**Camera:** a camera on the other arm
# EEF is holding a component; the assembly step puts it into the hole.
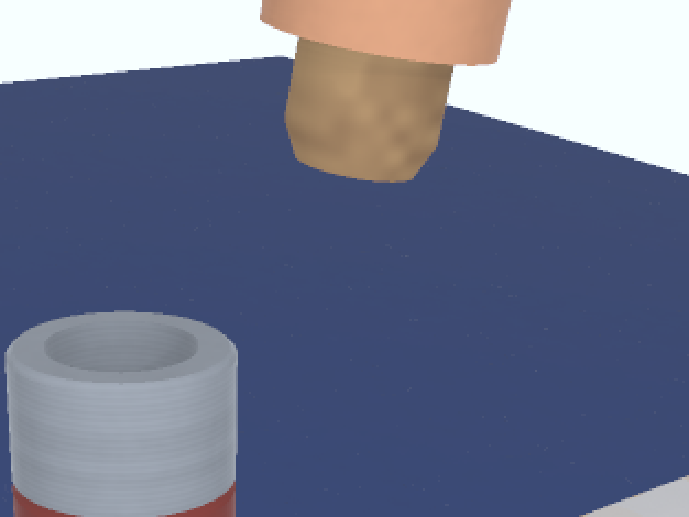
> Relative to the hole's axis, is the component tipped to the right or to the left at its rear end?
right
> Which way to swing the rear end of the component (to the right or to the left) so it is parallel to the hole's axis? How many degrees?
left, 9°
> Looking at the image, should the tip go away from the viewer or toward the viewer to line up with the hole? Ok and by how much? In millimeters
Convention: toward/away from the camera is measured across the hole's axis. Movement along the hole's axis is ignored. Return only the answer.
toward, 0.8 mm
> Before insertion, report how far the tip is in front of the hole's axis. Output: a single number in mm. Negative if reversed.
-0.8
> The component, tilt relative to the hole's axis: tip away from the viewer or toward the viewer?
toward
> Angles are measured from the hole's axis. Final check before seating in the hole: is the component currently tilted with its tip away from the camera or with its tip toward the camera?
It is tilted with its tip 2° toward the camera.
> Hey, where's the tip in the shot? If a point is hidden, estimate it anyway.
(354,165)
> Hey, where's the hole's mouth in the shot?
(121,345)
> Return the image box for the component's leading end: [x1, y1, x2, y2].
[295, 150, 413, 182]
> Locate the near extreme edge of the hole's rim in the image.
(116,372)
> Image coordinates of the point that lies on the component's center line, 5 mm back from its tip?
(374,62)
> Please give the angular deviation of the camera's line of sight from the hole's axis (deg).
71°
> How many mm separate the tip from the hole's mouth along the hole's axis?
9.2 mm
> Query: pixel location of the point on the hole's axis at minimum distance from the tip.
(117,167)
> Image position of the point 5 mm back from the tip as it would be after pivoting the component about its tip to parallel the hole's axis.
(358,61)
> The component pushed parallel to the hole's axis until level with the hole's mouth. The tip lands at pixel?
(346,342)
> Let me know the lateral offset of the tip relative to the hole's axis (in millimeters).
11.8 mm
